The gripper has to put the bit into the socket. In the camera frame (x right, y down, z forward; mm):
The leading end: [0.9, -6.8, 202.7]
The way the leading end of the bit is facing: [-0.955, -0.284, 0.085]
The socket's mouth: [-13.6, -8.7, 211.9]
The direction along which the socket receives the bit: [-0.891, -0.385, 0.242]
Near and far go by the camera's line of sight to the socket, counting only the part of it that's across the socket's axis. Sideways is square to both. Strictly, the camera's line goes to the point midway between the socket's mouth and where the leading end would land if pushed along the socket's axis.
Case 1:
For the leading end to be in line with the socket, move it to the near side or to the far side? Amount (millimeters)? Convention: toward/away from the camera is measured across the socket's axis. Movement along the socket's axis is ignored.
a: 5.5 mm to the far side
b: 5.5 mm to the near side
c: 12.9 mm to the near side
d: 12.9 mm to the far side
a
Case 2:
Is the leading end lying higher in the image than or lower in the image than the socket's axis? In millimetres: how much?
4.1 mm higher
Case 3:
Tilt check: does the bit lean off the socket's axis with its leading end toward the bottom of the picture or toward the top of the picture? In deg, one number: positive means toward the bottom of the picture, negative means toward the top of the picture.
7
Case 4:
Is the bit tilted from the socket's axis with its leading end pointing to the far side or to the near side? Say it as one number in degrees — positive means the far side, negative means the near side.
-9
